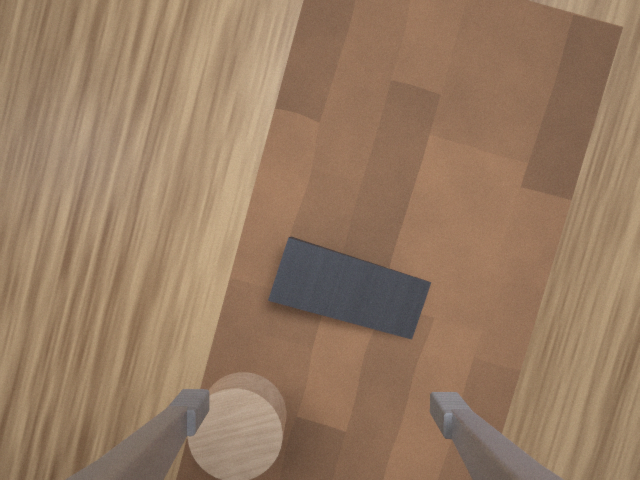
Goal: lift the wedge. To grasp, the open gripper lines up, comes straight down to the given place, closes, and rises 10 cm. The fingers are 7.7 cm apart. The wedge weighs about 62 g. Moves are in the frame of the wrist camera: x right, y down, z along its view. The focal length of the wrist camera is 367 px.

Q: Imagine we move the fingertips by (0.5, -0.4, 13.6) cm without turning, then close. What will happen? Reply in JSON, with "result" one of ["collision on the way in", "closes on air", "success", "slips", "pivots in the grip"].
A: {"result": "collision on the way in"}

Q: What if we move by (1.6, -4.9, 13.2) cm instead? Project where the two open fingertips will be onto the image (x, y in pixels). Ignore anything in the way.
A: (287, 249) and (395, 250)

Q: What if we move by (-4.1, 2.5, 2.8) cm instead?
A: (132, 430) and (313, 432)

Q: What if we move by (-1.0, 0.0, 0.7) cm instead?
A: (189, 392) and (398, 394)

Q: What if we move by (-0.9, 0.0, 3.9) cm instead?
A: (216, 363) and (384, 365)

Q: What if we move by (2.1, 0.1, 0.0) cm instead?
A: (269, 402) and (488, 404)

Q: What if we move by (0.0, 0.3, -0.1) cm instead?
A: (208, 412) and (430, 414)

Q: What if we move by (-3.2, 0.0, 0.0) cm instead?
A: (119, 400) and (338, 402)
